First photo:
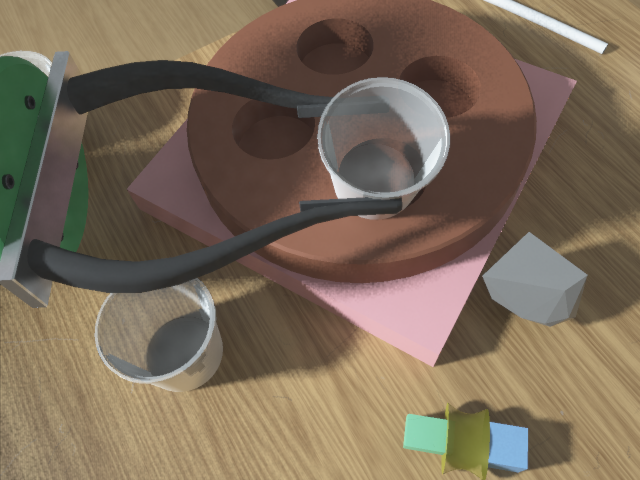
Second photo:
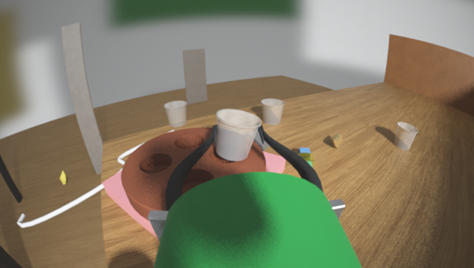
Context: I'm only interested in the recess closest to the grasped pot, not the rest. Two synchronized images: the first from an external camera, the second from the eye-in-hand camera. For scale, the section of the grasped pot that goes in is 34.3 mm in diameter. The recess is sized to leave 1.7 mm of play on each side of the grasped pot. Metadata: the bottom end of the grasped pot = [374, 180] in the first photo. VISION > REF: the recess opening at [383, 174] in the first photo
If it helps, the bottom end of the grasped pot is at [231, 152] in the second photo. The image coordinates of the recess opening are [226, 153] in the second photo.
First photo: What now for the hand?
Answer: Swing the grasped pot's top 3° left and 11° to the far side, pivoting on its lower end. Shift the grasped pot 3 mm right and 6 mm to the far side. Then guide it straight in.
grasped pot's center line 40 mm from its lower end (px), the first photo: [383, 136]
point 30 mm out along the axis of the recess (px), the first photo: [386, 128]
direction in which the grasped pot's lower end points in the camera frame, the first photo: [0.02, 0.28, 0.96]
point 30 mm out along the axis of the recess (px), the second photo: [225, 128]
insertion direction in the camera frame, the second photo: [0.01, 0.89, 0.45]
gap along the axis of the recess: 4 mm
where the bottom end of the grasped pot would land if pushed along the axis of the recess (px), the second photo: [231, 155]
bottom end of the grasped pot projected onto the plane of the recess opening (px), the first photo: [374, 185]
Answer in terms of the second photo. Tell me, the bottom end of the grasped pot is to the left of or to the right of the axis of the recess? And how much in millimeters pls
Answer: right, 5 mm
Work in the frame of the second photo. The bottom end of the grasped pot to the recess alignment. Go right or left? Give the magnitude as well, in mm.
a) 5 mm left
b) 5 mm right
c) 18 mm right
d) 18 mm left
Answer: a
